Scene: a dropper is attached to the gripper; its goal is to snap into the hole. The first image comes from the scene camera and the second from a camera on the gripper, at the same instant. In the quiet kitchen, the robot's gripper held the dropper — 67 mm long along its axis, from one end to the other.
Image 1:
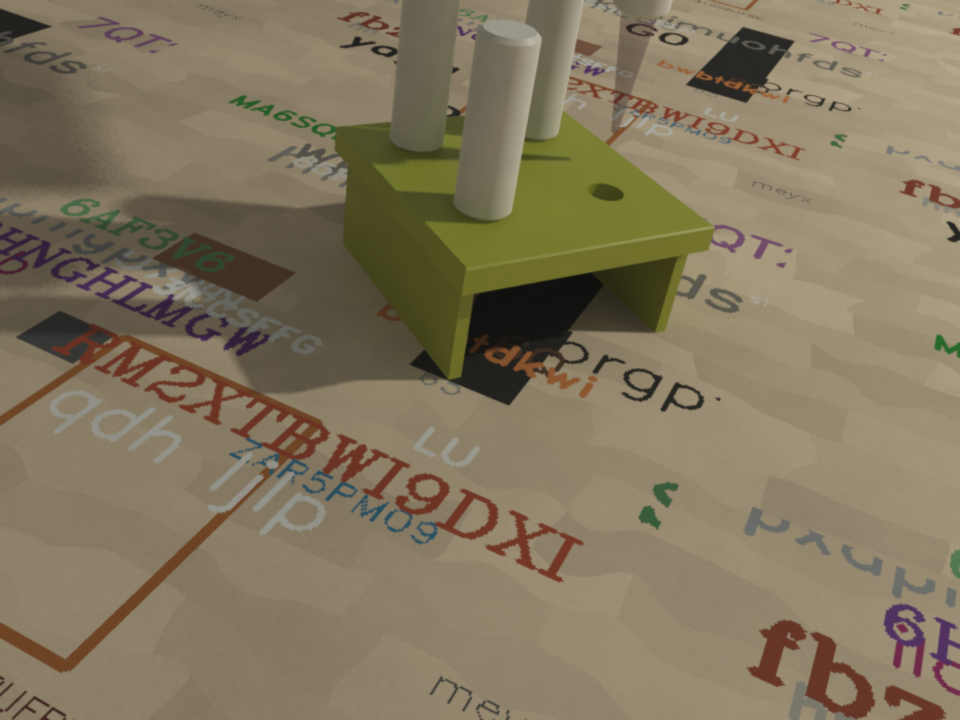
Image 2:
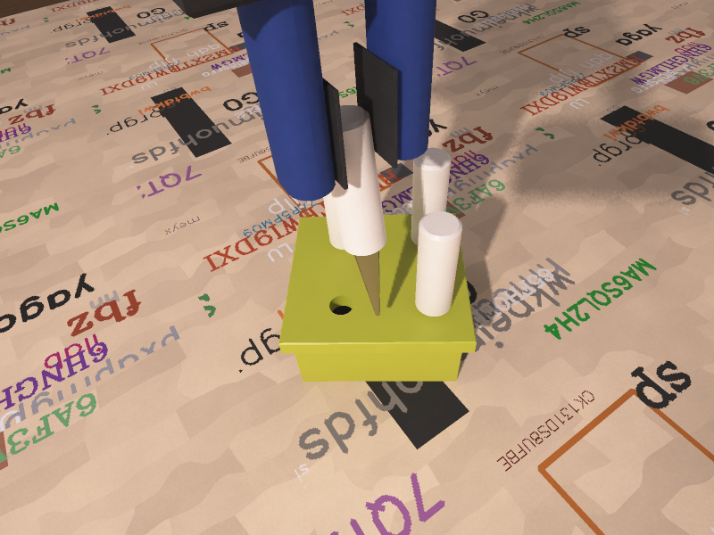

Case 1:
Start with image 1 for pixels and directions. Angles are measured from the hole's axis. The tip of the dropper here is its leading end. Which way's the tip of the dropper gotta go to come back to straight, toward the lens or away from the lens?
Toward

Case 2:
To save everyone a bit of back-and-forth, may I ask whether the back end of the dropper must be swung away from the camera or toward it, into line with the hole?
Away

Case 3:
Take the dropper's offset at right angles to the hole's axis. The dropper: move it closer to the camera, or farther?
Closer

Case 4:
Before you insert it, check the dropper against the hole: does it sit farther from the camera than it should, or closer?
Farther

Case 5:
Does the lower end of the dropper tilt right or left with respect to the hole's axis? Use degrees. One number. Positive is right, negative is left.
1.0
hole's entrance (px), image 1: (605, 192)
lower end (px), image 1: (614, 131)
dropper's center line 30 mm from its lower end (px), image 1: (640, 6)
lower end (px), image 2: (377, 314)
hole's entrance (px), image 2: (341, 305)
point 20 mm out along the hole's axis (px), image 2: (335, 267)
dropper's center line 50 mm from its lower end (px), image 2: (353, 181)
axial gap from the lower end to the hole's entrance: 8 mm
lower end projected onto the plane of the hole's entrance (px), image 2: (378, 327)
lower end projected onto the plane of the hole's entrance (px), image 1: (607, 162)

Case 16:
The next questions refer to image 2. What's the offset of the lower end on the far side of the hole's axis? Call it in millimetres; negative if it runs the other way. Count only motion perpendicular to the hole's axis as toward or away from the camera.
-11

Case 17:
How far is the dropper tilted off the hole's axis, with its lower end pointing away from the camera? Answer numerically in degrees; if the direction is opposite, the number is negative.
-6.2

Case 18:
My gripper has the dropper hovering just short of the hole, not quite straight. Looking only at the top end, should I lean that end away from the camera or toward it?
Toward the camera.

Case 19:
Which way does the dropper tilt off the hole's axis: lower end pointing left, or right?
right
